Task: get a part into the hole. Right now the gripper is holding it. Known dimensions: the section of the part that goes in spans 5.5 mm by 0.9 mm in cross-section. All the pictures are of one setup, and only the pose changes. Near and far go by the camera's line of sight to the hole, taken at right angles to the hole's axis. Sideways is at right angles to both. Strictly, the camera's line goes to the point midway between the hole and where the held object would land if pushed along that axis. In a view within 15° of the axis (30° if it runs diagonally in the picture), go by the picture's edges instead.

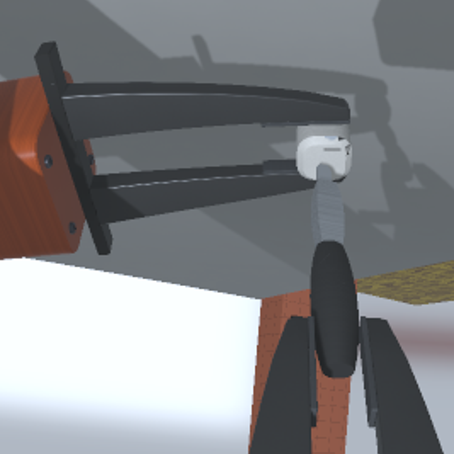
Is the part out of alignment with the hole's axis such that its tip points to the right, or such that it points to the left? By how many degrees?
1 degree left
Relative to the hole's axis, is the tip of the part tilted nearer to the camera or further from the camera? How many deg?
0 degrees
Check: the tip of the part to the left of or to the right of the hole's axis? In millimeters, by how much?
4 mm left
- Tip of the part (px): (323, 164)
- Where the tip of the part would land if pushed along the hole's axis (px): (322, 160)
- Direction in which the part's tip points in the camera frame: [0.01, -0.81, 0.59]
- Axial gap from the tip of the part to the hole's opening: 3 mm

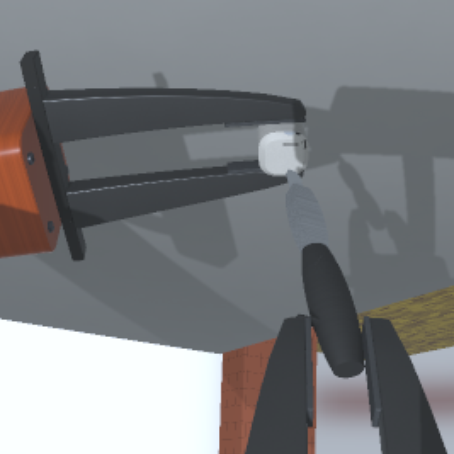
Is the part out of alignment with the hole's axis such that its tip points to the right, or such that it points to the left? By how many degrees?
5 degrees left
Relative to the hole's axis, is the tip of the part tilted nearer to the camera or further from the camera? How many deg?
5 degrees nearer
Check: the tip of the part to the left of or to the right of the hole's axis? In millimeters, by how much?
1 mm left
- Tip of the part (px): (291, 170)
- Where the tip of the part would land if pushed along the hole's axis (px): (286, 139)
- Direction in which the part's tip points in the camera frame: [-0.15, -0.78, 0.60]
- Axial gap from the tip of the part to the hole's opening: 23 mm

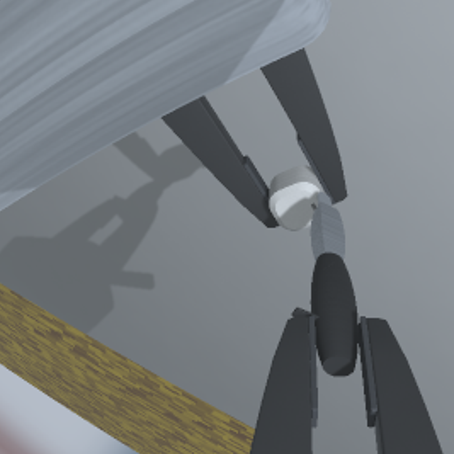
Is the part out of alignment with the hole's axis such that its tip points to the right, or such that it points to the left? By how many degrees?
0 degrees
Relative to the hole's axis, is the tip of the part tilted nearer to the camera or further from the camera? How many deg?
0 degrees
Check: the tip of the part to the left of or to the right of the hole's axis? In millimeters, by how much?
4 mm right
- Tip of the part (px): (323, 193)
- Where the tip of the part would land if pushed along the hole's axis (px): (323, 193)
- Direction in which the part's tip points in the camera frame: [0.03, -0.70, 0.72]
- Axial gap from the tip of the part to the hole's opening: 0 mm

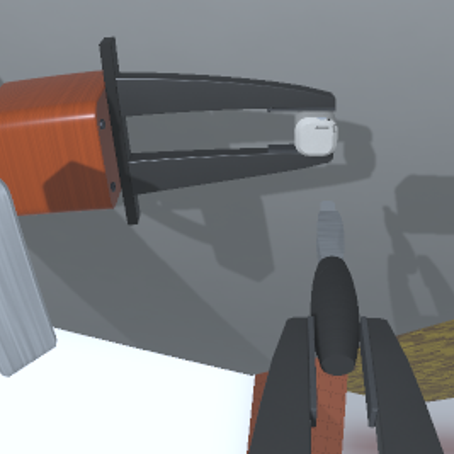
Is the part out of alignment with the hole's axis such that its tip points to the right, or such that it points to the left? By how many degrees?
1 degree right
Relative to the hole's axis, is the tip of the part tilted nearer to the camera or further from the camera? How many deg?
2 degrees further
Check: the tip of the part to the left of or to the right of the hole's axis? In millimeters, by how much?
1 mm left
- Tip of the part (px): (327, 200)
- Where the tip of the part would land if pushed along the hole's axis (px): (319, 129)
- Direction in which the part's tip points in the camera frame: [0.05, -0.67, 0.74]
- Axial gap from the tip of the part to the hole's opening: 66 mm

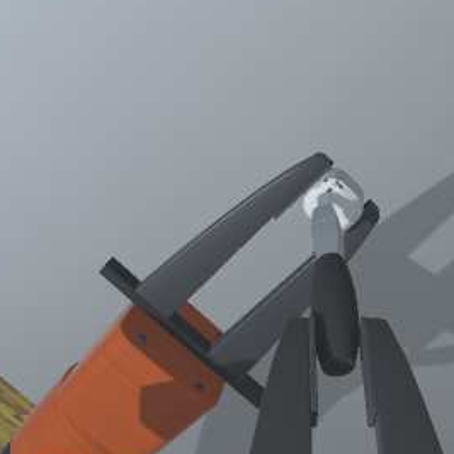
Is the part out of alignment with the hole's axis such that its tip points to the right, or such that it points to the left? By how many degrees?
12 degrees left
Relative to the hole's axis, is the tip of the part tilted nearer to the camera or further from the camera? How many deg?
9 degrees nearer
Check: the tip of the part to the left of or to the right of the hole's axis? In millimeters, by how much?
1 mm left
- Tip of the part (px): (323, 193)
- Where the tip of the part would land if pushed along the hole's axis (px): (324, 191)
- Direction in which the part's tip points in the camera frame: [0.03, -0.70, 0.72]
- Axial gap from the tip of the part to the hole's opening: 2 mm

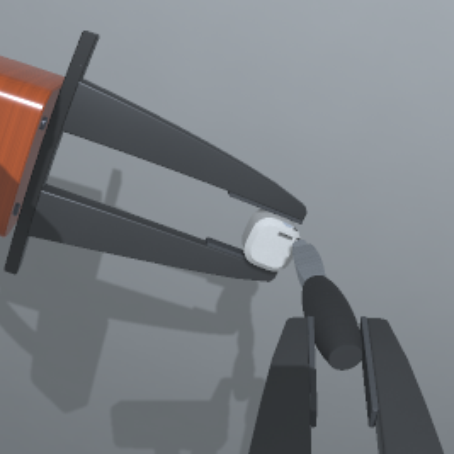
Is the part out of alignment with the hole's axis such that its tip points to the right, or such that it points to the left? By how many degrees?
1 degree right
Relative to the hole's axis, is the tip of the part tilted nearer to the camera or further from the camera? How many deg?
0 degrees
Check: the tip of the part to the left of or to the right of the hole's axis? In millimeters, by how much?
4 mm right
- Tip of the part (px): (298, 240)
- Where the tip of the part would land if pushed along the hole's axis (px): (296, 238)
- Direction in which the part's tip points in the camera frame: [-0.10, -0.48, 0.87]
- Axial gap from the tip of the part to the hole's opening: 3 mm
